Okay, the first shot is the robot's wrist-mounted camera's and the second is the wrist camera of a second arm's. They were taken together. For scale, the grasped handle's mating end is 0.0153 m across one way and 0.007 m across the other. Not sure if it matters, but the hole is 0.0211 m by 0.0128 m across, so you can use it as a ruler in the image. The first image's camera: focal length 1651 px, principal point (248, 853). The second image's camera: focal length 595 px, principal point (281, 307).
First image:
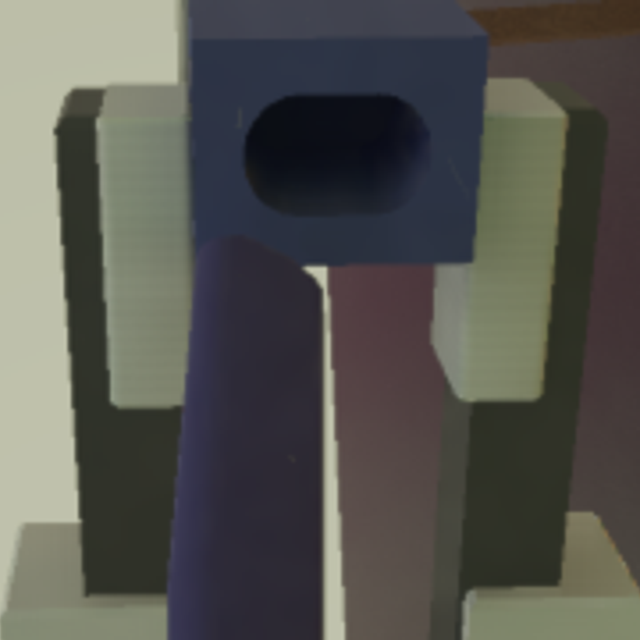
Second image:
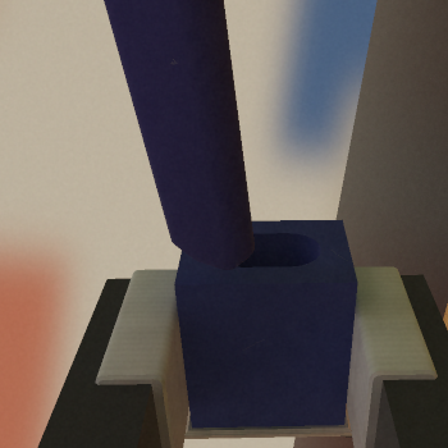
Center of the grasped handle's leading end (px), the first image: (261, 261)
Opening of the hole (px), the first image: (337, 156)
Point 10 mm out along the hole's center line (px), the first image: (345, 176)
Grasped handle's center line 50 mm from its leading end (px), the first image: (249, 554)
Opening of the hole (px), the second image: (265, 249)
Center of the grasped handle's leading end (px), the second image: (215, 257)
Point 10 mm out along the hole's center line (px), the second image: (265, 201)
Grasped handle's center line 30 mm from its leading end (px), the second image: (183, 103)
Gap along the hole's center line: 4.5 mm
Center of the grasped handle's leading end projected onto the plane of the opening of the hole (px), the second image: (217, 278)
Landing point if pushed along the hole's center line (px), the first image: (259, 251)
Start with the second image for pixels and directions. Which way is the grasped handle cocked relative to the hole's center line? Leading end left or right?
Right
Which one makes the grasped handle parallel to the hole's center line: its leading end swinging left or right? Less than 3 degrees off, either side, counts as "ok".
Left
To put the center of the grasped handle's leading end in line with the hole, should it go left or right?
Right
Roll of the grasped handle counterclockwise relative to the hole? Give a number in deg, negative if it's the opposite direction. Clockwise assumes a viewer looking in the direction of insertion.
-27.8
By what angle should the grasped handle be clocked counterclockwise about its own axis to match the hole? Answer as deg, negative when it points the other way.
27.8
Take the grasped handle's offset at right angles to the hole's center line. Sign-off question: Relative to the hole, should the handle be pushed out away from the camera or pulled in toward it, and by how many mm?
Out away from the camera, 9.7 mm
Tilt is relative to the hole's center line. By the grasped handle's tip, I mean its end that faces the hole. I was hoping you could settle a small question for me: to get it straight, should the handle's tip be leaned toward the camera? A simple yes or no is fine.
Yes
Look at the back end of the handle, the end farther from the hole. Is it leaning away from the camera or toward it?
Toward it
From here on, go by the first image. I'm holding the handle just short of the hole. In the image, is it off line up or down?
down
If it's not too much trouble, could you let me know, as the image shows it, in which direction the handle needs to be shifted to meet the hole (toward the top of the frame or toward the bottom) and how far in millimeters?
Toward the top of the frame, 10.2 mm
